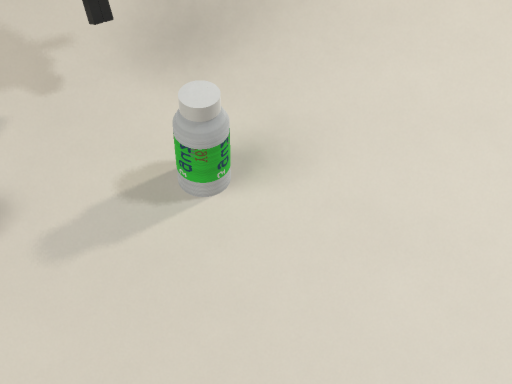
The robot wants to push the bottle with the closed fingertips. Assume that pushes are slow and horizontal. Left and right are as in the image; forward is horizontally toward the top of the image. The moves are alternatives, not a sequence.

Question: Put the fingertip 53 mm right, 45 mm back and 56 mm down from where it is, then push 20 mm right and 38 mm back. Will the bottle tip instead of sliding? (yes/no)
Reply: no

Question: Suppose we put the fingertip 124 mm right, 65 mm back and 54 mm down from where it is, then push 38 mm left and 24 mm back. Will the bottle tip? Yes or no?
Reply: No

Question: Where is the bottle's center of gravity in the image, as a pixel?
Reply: (202, 142)

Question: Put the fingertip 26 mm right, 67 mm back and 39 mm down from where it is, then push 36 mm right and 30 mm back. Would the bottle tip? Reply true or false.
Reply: false
